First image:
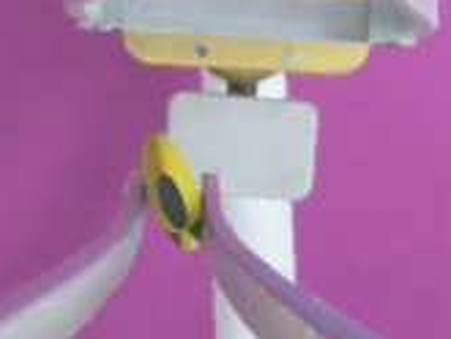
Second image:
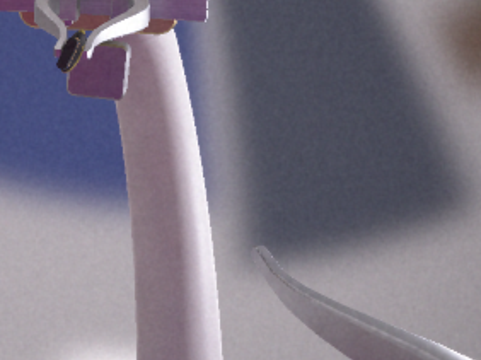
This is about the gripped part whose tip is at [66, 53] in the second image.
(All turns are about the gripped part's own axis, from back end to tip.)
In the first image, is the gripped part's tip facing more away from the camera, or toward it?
Away
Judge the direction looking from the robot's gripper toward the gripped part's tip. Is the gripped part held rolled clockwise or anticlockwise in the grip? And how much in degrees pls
Anticlockwise, 22 degrees
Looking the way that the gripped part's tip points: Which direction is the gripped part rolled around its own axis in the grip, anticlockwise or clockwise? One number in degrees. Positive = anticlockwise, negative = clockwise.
22
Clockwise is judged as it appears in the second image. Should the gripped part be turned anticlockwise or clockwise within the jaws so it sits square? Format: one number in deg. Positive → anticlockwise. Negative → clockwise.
22
